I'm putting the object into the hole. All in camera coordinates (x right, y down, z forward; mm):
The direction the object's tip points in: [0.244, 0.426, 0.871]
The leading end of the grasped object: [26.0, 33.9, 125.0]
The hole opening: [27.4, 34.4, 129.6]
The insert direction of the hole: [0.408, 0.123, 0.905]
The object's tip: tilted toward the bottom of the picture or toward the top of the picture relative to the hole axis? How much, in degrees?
Down, 18°
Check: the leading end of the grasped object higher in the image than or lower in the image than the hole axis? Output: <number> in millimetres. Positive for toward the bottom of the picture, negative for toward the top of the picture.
+0.2
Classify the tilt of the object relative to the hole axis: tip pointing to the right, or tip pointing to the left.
Left
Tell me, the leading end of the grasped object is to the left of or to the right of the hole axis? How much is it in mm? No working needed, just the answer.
Right, 0.7 mm
